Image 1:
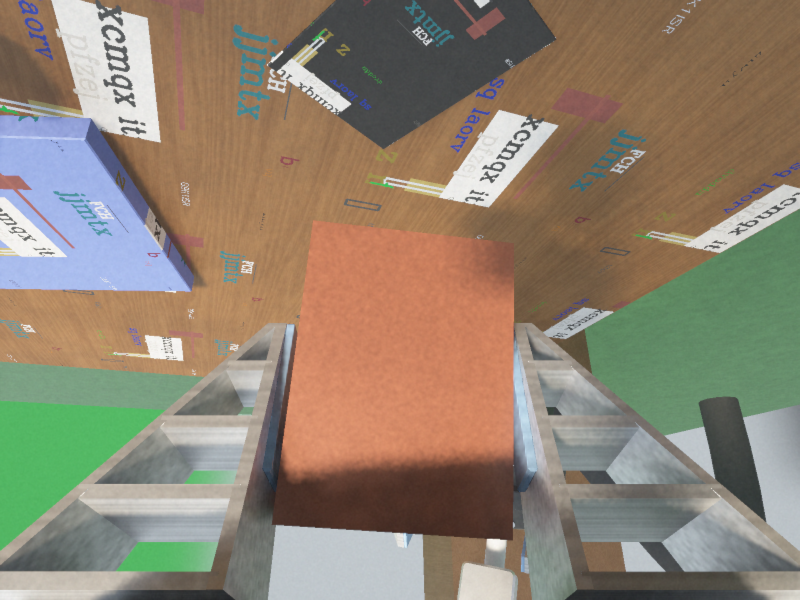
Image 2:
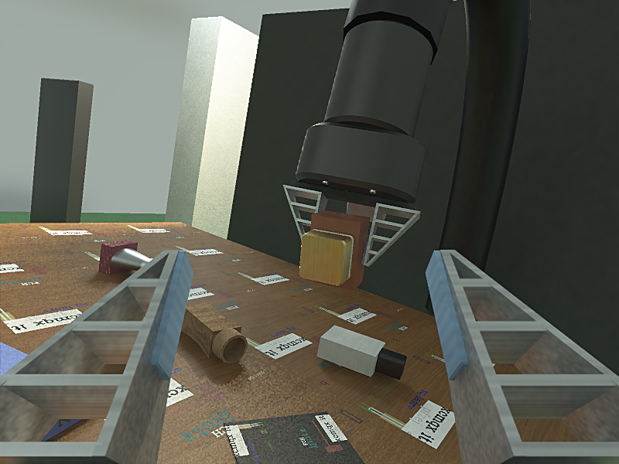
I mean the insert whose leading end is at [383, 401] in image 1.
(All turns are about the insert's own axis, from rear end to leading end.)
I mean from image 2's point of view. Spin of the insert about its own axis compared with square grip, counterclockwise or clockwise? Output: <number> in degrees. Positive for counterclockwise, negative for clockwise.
4
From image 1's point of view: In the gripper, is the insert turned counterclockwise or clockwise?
Clockwise
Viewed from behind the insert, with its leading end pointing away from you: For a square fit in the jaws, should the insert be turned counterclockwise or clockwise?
Counterclockwise
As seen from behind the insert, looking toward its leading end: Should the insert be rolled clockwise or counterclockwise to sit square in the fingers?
Counterclockwise
